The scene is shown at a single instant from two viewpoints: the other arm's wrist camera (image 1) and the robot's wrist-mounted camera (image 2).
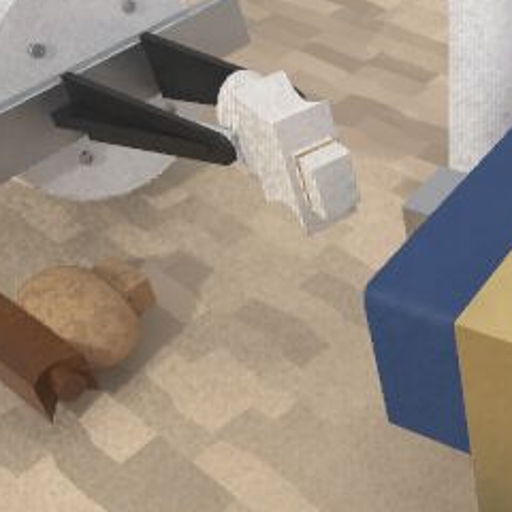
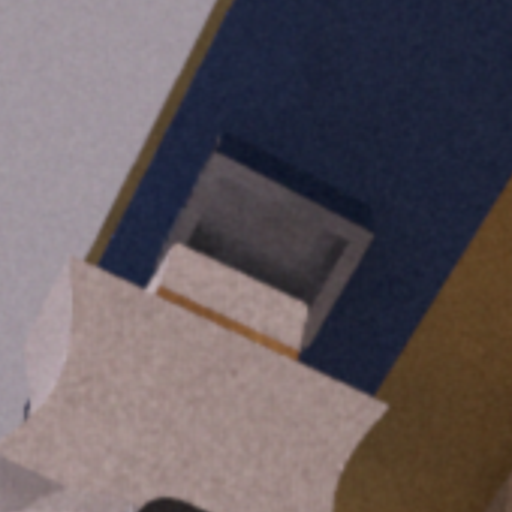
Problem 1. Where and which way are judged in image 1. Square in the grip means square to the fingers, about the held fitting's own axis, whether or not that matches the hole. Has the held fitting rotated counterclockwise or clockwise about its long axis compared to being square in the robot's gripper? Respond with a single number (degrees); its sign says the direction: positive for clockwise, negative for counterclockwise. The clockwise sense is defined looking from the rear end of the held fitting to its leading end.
0
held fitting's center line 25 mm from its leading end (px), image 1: x=293, y=151
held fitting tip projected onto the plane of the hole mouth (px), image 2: x=237, y=233
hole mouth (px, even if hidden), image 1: x=427, y=222
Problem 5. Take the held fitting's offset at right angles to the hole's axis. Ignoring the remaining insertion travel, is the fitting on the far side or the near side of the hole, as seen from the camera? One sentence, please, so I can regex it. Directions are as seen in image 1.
It is on the near side.
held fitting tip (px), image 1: x=337, y=186
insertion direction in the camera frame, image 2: [0.14, -0.31, 0.94]
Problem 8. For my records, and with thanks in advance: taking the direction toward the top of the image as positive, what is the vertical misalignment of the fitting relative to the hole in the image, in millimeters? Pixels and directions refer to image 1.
+2 mm
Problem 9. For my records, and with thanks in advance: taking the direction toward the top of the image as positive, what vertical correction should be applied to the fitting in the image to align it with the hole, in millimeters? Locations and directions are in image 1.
-2 mm
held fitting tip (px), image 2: x=221, y=302
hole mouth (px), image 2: x=262, y=251
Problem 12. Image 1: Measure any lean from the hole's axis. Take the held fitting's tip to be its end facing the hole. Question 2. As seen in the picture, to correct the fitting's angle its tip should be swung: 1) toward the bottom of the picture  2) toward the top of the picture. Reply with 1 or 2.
2
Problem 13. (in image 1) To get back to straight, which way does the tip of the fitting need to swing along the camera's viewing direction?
Away from the camera
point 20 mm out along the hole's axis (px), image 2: x=253, y=305
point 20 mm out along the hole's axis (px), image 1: x=360, y=202
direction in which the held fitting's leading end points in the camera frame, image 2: [0.24, -0.65, 0.72]
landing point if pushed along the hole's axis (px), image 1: x=423, y=211
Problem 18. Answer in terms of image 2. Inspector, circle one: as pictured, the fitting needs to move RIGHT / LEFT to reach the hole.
Right
